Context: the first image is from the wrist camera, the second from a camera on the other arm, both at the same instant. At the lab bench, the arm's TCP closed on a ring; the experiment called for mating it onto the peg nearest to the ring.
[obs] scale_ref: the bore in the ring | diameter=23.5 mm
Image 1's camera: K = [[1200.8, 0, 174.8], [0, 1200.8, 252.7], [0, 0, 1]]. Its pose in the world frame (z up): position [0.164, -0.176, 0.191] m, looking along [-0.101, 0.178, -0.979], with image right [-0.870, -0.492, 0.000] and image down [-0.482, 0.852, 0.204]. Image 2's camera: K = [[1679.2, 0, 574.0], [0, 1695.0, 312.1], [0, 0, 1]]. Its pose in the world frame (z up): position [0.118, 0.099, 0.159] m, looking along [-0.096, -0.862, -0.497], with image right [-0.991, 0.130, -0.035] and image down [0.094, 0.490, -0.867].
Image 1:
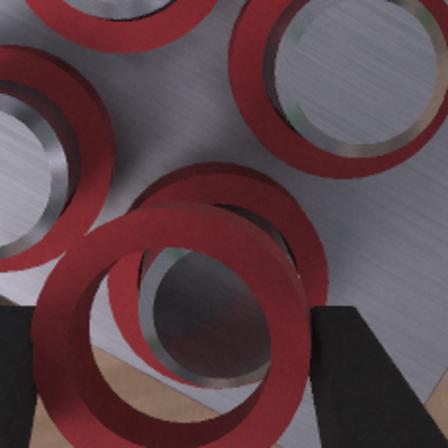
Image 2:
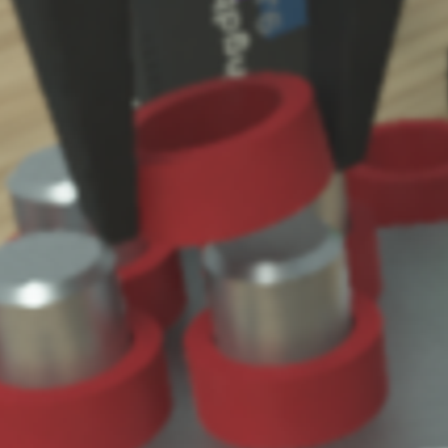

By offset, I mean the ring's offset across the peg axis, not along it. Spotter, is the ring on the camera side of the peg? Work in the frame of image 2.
Yes
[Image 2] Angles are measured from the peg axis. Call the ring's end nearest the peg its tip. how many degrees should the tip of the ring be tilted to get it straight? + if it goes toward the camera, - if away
-2°
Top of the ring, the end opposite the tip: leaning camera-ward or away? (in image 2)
Away
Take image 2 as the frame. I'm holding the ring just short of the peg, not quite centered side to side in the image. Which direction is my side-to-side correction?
Rightward.
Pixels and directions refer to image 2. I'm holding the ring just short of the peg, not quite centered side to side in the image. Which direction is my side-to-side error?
Leftward.
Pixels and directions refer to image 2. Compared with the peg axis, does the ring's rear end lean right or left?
Left
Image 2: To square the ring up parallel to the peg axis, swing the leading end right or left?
Left
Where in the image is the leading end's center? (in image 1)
x=182, y=330
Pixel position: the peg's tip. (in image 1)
x=222, y=312
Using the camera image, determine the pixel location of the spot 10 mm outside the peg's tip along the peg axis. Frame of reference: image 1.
x=225, y=332
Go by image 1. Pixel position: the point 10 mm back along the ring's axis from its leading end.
x=171, y=344
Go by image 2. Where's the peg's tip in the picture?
x=271, y=237
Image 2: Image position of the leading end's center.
x=233, y=196
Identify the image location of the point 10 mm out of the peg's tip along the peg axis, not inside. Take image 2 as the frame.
x=263, y=179
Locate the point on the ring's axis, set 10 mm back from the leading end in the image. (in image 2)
x=214, y=137
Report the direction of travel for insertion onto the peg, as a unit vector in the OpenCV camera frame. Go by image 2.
[0.03, 0.87, 0.50]
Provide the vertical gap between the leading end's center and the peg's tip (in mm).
8.9
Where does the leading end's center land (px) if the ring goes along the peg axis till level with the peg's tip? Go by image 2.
x=241, y=247
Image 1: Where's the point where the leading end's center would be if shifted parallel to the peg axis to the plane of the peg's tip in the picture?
x=181, y=312
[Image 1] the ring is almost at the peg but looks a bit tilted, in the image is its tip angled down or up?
its tip is angled down.
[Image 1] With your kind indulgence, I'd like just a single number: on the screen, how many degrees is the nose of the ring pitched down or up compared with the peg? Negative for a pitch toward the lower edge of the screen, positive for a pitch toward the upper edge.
-6°
